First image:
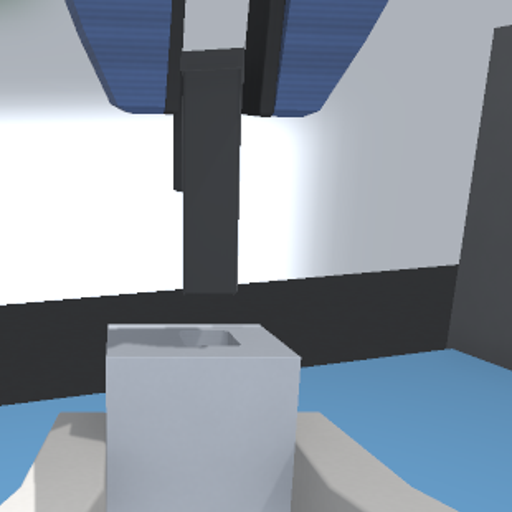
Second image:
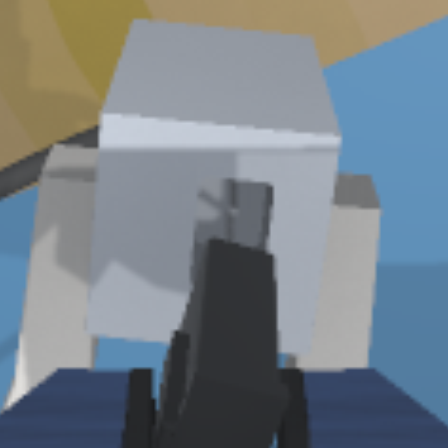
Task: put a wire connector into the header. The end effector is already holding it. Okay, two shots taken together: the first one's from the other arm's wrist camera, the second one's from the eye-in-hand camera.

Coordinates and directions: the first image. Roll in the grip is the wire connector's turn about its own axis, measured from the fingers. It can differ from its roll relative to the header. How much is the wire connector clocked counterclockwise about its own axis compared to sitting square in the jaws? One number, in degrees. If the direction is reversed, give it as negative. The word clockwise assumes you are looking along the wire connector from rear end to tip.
-16
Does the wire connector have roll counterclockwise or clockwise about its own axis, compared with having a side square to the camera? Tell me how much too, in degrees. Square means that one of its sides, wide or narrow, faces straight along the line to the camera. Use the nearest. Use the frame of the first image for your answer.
3° clockwise
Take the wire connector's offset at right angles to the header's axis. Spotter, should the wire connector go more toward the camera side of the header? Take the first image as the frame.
No
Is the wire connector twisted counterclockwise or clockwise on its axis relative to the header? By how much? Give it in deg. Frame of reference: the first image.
10° clockwise
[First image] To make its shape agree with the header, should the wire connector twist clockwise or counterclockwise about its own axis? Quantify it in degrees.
10° counterclockwise
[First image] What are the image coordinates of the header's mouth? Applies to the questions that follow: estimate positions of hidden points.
(207, 337)
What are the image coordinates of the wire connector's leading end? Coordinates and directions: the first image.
(211, 290)
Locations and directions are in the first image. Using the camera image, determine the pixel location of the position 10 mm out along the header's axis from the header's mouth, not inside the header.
(210, 264)
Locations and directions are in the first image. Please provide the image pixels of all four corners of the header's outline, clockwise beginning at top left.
(177, 330), (227, 330), (242, 346), (185, 346)
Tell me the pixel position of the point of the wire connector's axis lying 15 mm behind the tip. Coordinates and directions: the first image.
(212, 170)
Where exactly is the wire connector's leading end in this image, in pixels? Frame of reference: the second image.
(226, 295)
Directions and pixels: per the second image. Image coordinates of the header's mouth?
(231, 235)
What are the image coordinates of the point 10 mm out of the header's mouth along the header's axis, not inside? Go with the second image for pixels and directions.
(231, 278)
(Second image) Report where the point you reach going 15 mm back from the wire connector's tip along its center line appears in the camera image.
(221, 373)
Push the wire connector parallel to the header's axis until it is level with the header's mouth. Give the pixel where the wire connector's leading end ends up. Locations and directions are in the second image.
(226, 265)
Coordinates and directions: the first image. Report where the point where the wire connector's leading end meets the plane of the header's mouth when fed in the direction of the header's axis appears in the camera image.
(209, 342)
